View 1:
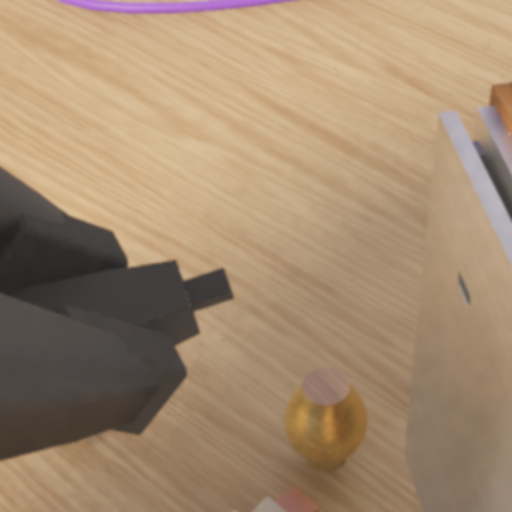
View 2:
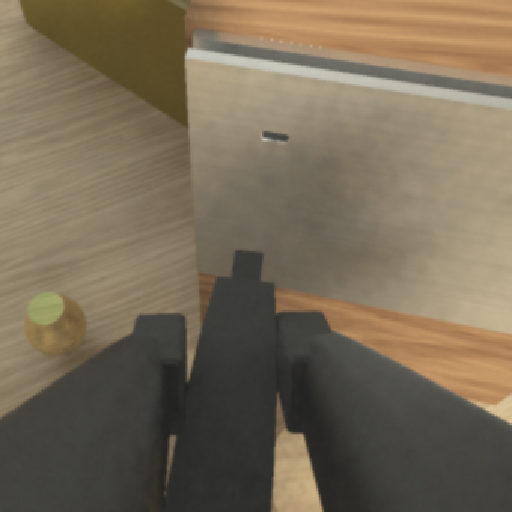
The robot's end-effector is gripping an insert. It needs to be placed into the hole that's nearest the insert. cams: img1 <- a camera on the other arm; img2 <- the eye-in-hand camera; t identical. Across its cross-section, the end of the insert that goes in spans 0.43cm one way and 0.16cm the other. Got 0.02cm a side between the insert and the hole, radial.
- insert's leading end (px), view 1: (229, 282)
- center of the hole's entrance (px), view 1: (463, 289)
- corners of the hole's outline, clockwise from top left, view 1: (459, 270), (470, 296), (468, 308), (457, 282)
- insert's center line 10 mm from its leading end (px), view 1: (147, 309)
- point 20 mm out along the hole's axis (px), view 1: (309, 313)
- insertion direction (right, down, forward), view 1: [0.98, -0.16, 0.12]
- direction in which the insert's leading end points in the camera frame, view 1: [0.95, -0.32, 0.06]
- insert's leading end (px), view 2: (249, 253)
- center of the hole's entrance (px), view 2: (274, 137)
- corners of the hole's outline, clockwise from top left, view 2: (262, 130), (288, 135), (287, 143), (261, 138)
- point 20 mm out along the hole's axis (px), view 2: (253, 227)
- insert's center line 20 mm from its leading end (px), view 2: (232, 389)
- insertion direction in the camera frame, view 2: [0.23, -0.84, 0.49]
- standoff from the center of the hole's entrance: 29.7 mm
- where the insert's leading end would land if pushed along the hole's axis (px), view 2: (283, 105)
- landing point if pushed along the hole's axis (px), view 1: (472, 245)
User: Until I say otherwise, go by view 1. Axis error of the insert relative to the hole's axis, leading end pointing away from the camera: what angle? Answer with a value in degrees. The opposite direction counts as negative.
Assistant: -2
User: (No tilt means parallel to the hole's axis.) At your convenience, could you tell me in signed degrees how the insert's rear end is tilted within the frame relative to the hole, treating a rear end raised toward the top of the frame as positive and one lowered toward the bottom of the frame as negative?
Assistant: -9°
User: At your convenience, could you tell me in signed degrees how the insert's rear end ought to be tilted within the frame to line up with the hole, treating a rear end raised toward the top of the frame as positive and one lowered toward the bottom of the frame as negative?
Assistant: +9°
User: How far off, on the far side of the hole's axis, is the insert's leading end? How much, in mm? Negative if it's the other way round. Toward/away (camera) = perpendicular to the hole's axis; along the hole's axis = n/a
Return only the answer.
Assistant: -6.4
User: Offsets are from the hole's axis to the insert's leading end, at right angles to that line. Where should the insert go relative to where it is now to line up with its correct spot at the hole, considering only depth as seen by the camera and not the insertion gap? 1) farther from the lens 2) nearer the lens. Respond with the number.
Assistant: 1
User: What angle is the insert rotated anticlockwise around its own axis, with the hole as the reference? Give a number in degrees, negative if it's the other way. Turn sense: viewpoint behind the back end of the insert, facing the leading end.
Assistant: -1
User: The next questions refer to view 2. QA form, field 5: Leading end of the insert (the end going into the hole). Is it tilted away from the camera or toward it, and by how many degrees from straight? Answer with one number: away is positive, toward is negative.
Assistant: -8°
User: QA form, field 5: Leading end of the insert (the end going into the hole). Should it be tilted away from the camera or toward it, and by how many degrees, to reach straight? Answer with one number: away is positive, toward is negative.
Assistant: 8°
